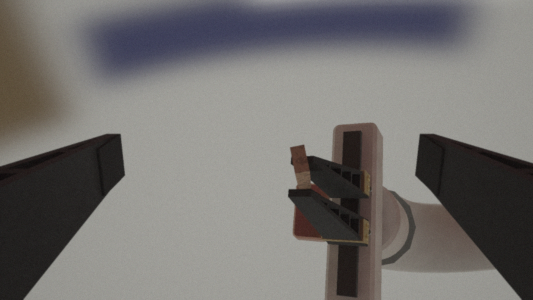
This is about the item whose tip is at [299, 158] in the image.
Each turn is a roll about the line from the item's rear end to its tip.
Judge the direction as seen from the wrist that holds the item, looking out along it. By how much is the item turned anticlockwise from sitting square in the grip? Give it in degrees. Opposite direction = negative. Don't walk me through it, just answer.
-15
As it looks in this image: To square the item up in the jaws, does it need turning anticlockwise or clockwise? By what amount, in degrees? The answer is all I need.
15 degrees clockwise
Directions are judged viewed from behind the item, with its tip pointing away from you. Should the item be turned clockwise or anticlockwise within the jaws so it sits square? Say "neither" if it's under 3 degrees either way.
Anticlockwise
